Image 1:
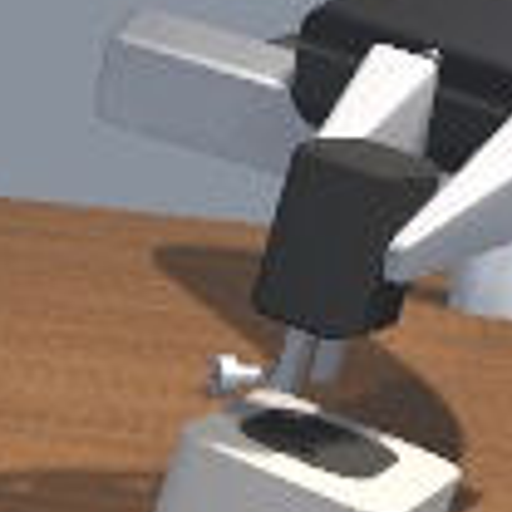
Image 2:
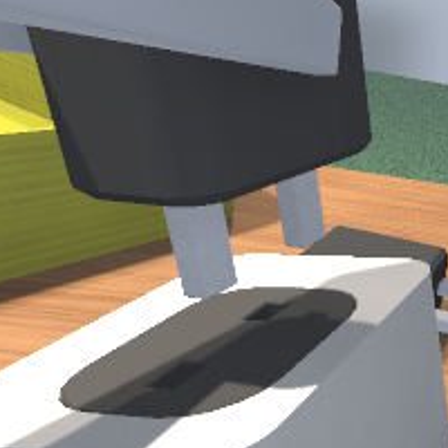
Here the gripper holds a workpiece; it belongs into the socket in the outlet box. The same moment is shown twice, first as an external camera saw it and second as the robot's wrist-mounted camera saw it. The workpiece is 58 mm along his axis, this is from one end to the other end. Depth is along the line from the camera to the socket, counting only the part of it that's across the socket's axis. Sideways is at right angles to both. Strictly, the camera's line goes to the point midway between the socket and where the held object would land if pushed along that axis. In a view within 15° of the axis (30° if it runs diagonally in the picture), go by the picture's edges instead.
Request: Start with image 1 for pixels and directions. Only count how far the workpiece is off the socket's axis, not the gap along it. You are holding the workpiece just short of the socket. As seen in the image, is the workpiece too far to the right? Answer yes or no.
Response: No
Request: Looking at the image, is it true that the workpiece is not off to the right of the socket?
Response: Yes
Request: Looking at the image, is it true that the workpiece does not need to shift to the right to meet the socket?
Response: No
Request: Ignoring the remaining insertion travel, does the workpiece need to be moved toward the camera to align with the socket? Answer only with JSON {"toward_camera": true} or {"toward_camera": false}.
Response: {"toward_camera": false}
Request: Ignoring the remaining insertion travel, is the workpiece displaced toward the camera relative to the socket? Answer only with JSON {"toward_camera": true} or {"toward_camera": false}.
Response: {"toward_camera": true}
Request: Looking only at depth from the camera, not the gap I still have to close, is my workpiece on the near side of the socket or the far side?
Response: It's on the near side.
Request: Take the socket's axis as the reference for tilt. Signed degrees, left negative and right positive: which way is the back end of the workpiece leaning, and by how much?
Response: -2°
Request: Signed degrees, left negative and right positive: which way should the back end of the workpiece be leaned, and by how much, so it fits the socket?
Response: +2°
